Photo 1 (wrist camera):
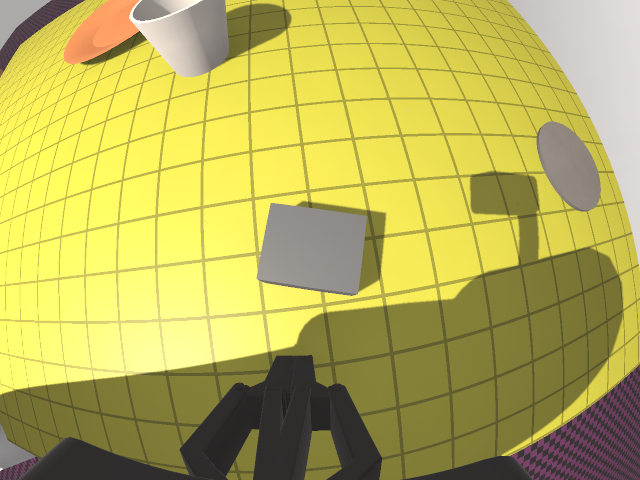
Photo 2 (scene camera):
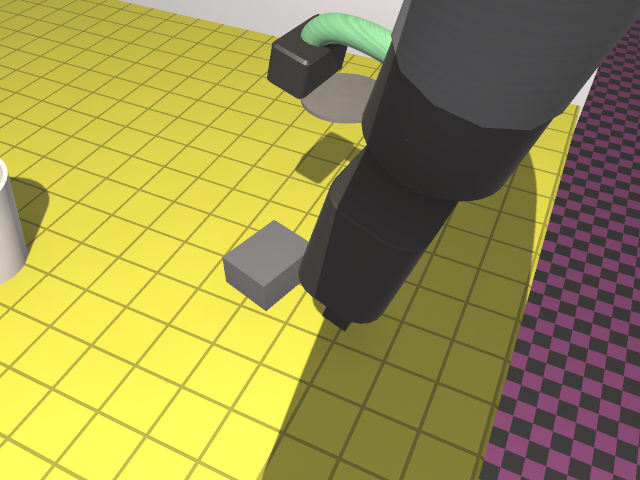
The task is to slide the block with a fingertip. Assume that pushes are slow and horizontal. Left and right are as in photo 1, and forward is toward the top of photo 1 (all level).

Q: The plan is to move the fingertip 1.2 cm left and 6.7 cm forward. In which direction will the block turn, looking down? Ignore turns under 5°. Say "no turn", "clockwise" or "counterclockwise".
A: clockwise

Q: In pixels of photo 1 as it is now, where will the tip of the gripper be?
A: (274, 252)

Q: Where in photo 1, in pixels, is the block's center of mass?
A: (313, 251)

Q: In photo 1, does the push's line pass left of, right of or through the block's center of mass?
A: Left of it

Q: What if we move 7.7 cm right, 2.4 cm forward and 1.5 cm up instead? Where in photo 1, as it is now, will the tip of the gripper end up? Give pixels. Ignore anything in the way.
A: (437, 326)

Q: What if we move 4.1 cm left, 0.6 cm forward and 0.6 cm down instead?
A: (228, 354)
